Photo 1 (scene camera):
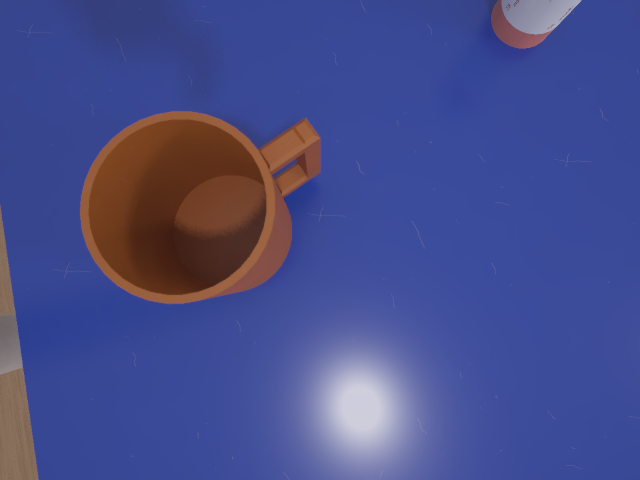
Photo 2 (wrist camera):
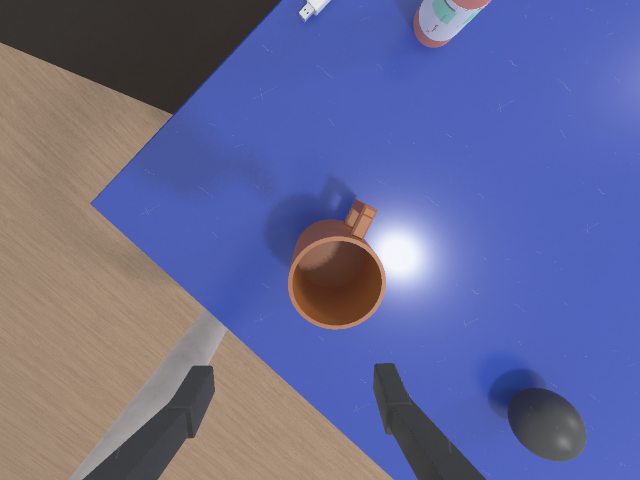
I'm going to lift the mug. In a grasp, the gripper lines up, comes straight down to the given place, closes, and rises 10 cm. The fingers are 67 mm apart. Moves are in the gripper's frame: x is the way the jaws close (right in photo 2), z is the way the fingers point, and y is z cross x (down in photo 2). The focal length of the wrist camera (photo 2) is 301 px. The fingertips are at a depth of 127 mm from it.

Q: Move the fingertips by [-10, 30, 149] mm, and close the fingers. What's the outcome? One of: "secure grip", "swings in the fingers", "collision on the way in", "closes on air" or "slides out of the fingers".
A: secure grip

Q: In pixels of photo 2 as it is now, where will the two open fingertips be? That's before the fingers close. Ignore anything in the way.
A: [256, 299] and [329, 298]

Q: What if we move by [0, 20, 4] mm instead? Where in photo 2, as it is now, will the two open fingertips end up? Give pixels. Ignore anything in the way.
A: [220, 412] and [369, 410]

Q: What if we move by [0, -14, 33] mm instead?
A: [232, 312] and [361, 311]
